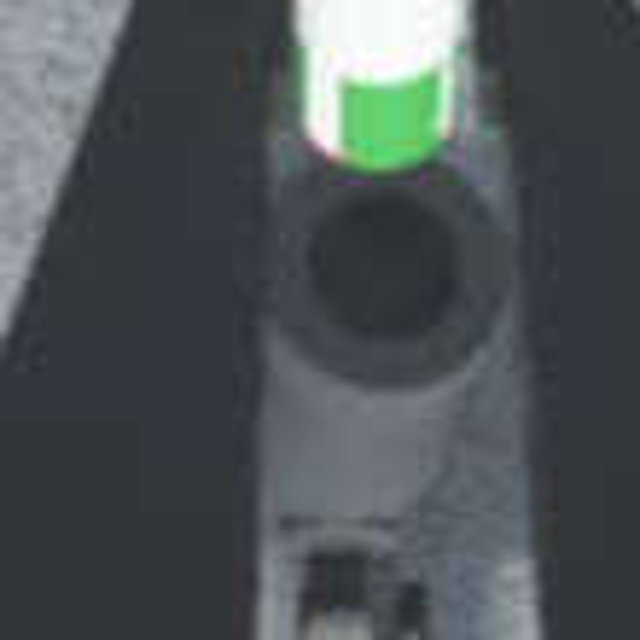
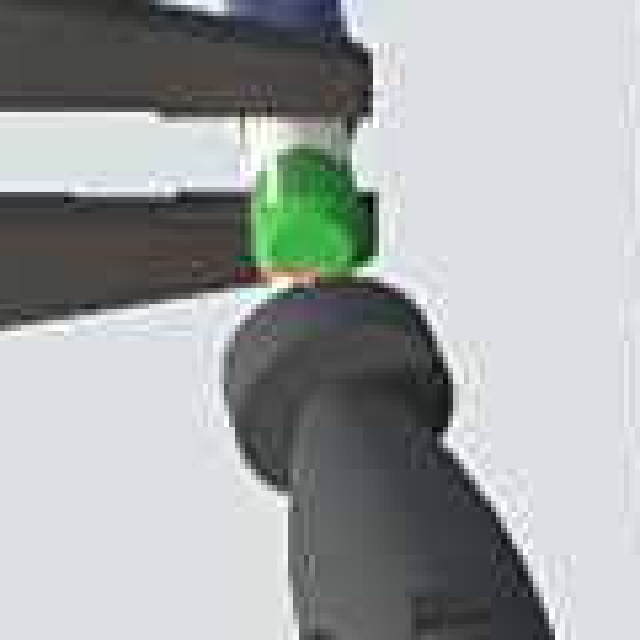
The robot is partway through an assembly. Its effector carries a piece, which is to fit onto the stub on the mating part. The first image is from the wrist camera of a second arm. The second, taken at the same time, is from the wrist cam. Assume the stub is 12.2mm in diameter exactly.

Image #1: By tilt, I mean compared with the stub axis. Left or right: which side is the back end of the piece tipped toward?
Left
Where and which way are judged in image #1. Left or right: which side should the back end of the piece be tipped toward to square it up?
Right
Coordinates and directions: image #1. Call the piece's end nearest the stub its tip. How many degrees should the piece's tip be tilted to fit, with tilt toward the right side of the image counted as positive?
-5°
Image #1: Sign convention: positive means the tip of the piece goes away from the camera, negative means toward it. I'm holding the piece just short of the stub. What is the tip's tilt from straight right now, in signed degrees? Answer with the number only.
-8
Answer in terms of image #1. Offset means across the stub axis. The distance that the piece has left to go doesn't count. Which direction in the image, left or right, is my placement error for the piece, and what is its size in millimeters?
Right, 1 mm
